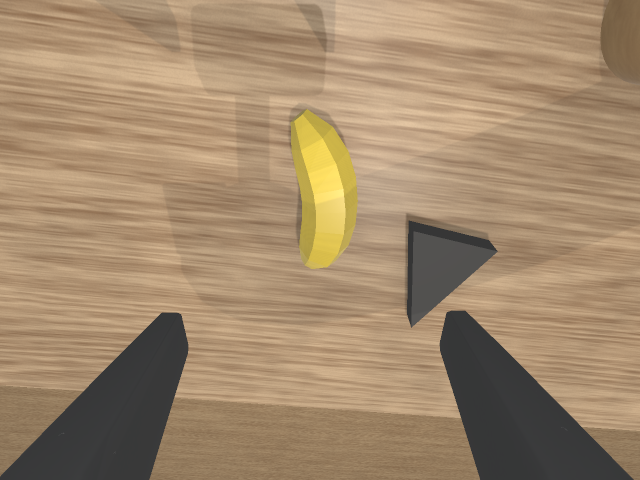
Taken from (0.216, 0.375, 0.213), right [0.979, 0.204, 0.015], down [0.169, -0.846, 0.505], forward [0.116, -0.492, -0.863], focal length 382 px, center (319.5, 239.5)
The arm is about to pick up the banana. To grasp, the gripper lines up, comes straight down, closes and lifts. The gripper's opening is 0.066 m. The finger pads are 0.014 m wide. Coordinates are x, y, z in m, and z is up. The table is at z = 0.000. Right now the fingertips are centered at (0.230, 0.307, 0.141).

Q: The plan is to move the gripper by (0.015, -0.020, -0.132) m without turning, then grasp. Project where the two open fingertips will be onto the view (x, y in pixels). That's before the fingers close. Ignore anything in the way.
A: (275, 198) and (388, 198)

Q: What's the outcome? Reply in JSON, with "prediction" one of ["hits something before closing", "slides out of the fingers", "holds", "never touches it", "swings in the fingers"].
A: {"prediction": "holds"}

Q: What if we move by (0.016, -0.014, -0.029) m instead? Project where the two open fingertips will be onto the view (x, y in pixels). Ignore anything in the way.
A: (255, 308) and (447, 307)

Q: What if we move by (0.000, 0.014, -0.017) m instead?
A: (204, 251) and (443, 250)

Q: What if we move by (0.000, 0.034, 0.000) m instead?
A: (190, 213) and (500, 212)
